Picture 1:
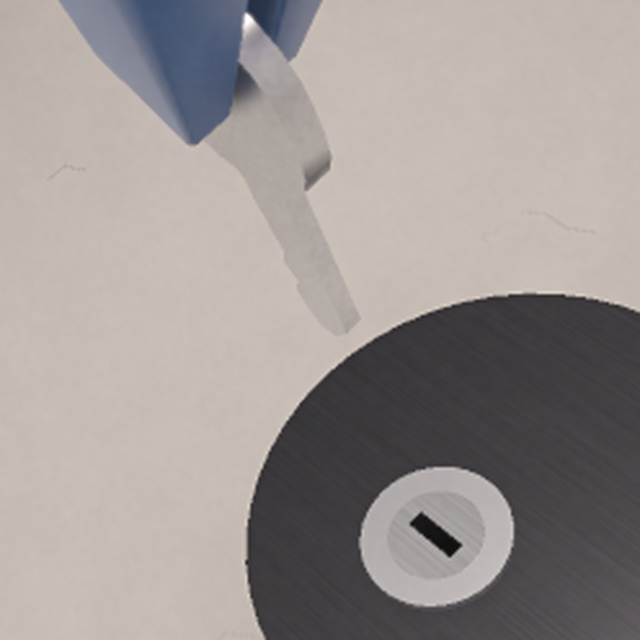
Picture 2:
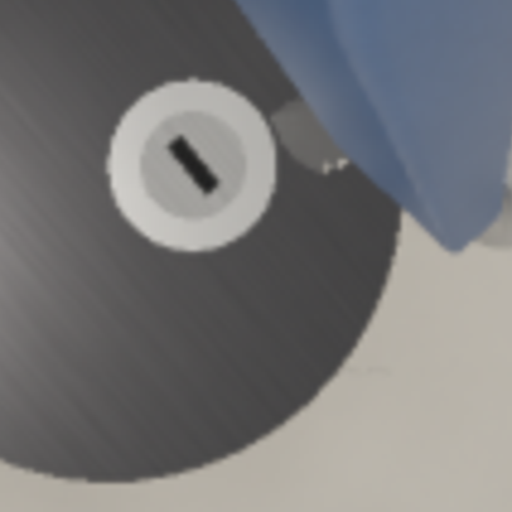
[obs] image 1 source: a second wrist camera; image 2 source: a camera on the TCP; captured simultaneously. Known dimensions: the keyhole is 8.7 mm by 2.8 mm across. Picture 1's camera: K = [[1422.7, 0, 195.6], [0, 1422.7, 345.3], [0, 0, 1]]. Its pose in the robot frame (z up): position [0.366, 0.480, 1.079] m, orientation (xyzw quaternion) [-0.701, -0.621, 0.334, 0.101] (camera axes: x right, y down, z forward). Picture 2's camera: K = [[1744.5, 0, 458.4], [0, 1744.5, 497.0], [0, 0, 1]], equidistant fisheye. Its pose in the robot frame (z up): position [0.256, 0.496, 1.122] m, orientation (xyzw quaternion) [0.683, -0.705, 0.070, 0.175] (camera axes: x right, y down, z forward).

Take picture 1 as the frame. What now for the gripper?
It's lined up and straight, so push it straight in.
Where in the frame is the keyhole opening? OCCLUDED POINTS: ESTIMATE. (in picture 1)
(435, 534)
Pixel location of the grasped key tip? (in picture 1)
(336, 324)
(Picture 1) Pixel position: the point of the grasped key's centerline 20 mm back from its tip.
(286, 217)
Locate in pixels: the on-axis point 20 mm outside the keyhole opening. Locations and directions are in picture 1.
(403, 467)
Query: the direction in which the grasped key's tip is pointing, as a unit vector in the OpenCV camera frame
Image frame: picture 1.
[0.34, 0.56, 0.76]
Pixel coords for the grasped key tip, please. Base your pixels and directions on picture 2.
(297, 143)
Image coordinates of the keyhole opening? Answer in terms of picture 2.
(193, 165)
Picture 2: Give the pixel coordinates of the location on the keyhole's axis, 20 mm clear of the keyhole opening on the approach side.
(226, 158)
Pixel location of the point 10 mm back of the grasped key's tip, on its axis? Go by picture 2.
(324, 138)
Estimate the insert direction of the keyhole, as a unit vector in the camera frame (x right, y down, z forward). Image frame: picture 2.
[-0.34, -0.14, 0.93]
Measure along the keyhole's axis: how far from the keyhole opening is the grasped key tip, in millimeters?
54 mm
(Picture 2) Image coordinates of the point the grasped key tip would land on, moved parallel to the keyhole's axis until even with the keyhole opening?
(193, 165)
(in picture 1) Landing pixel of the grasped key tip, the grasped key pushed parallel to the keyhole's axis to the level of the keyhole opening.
(435, 534)
